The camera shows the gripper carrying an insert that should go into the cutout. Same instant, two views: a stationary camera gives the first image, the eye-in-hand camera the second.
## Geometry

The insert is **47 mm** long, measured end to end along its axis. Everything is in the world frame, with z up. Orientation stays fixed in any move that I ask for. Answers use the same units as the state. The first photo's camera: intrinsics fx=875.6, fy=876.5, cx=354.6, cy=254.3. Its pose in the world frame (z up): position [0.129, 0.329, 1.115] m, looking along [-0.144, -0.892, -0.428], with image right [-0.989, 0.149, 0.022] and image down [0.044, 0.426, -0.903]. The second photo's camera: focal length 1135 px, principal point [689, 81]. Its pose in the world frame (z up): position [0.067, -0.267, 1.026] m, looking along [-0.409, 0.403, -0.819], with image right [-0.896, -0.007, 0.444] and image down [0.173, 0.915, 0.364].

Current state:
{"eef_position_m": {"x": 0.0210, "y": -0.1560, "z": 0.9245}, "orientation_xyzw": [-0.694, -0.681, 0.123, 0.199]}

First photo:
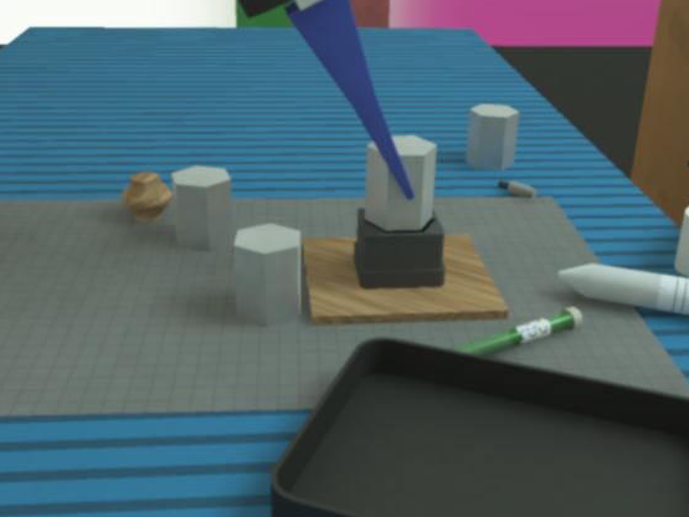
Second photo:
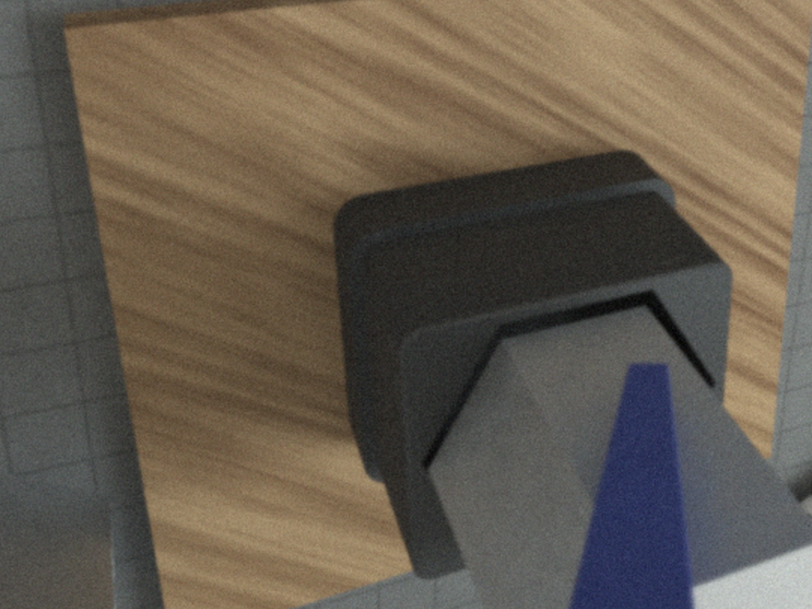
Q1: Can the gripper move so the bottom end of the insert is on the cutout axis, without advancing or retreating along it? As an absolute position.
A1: {"x": 0.0200, "y": -0.1559, "z": 0.9245}
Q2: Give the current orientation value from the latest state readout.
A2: [-0.694, -0.681, 0.123, 0.199]
